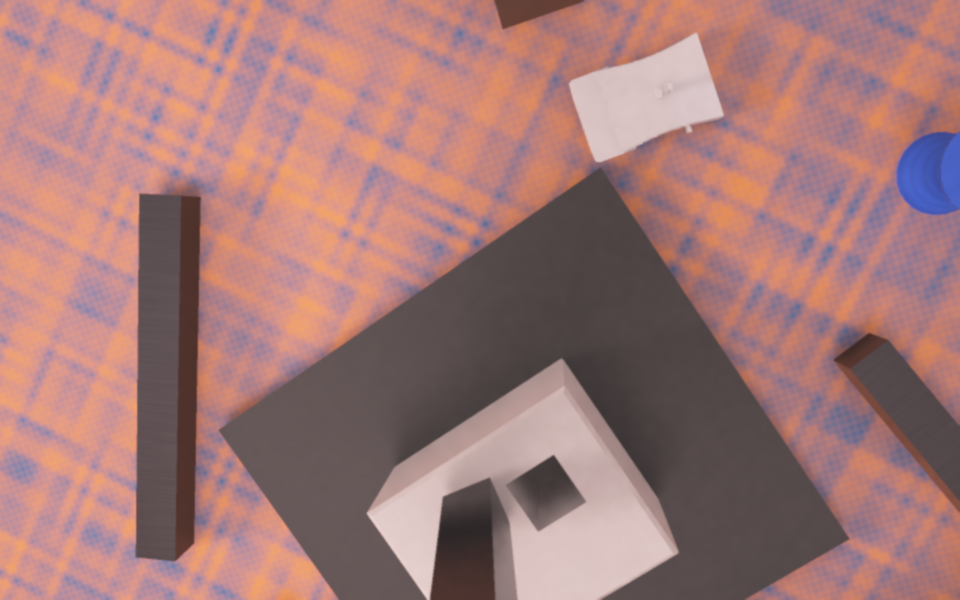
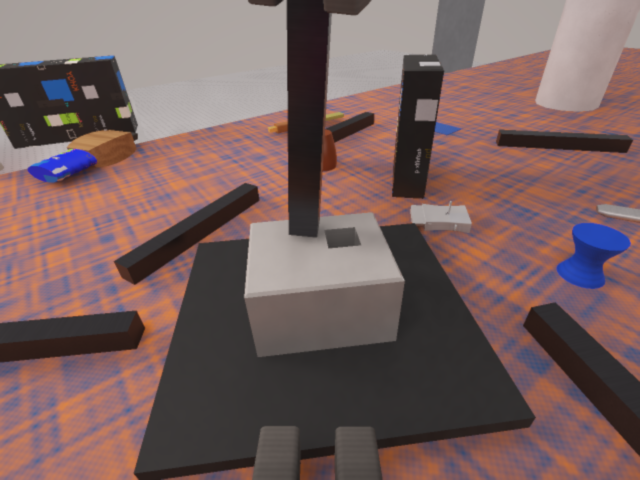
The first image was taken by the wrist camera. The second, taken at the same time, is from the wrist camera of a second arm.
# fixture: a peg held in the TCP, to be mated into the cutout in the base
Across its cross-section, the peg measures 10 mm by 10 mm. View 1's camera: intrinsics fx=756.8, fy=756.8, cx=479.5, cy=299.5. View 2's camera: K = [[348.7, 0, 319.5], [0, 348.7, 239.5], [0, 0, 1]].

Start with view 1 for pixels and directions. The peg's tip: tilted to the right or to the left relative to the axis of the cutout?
Left
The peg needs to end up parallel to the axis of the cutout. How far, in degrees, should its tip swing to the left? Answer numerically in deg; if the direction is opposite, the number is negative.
-5
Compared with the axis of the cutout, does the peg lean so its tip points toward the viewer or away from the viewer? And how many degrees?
1° away
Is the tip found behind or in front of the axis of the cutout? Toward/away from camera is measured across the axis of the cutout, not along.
Behind
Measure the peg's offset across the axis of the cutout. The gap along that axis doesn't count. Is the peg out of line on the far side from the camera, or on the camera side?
On the far side from the camera, 4.5 mm.
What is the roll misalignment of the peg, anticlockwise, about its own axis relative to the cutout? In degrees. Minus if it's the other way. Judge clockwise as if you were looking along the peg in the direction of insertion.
-12
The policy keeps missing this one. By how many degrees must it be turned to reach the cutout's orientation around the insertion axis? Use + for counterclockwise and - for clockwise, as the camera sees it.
12°
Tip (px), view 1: (476, 509)
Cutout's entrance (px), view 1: (545, 493)
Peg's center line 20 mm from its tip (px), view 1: (476, 555)
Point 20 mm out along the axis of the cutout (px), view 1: (545, 537)
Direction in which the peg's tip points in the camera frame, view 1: [0.00, -0.11, 0.99]
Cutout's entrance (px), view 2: (342, 237)
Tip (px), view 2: (304, 227)
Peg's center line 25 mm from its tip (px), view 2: (306, 163)
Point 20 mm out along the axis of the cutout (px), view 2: (342, 185)
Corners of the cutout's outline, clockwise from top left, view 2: (324, 229), (355, 227), (361, 245), (328, 248)
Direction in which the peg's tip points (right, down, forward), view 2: [-0.05, 0.79, 0.61]
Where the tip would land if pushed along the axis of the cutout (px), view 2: (304, 232)
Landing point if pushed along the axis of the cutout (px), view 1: (477, 505)
